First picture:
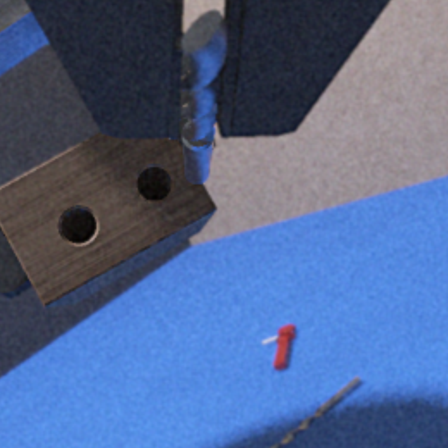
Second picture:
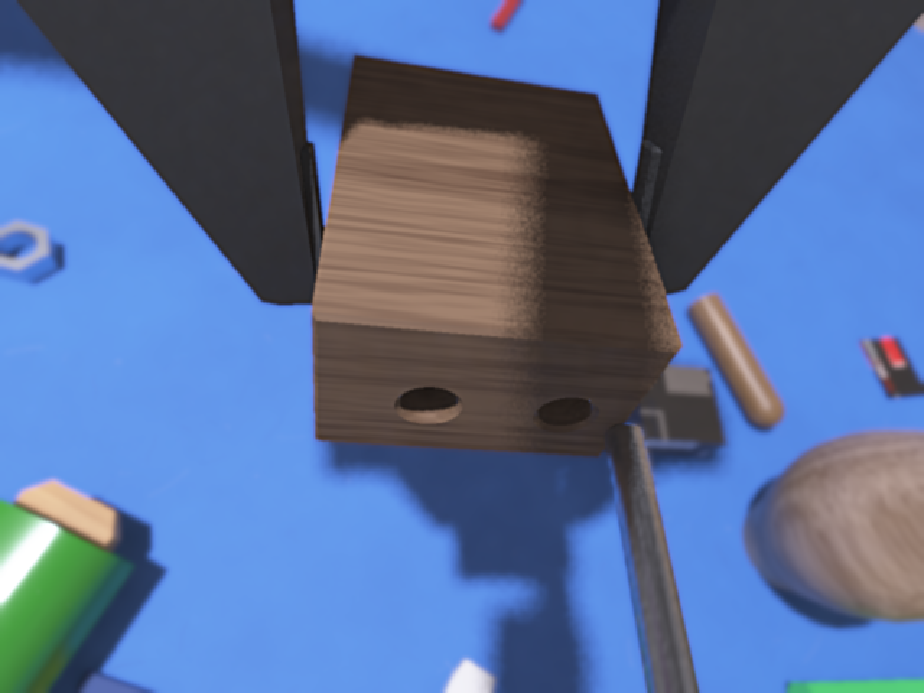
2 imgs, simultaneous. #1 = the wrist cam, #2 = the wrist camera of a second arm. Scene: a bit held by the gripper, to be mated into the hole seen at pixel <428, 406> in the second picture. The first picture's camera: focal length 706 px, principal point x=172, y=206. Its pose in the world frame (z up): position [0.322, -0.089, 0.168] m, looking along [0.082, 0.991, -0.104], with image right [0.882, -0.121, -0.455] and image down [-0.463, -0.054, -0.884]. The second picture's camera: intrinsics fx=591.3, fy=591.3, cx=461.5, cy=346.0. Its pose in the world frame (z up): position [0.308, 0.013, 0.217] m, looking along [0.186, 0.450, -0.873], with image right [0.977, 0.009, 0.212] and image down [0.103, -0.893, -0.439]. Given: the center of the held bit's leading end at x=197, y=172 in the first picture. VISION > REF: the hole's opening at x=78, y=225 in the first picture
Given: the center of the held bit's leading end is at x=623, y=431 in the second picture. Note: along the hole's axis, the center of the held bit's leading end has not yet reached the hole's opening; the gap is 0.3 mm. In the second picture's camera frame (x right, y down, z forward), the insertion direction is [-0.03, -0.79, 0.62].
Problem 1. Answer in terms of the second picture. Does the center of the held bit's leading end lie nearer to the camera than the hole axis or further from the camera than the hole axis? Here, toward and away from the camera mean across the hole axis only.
Further
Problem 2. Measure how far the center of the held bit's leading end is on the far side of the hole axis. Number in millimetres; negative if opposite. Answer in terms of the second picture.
9.4
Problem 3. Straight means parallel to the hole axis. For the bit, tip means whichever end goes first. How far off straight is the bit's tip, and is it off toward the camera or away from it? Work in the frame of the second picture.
2°, away from the camera
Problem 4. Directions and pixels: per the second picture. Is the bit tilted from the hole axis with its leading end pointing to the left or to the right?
Right
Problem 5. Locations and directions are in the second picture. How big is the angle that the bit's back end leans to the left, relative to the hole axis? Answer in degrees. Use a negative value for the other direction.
2
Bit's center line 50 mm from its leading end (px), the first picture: x=199, y=93
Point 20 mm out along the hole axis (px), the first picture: x=64, y=212
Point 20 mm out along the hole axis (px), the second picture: x=428, y=606
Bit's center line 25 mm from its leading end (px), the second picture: x=670, y=678
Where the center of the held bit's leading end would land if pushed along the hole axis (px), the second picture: x=622, y=429
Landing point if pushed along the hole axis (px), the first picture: x=197, y=172
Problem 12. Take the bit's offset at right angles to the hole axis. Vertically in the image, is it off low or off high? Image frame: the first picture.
High
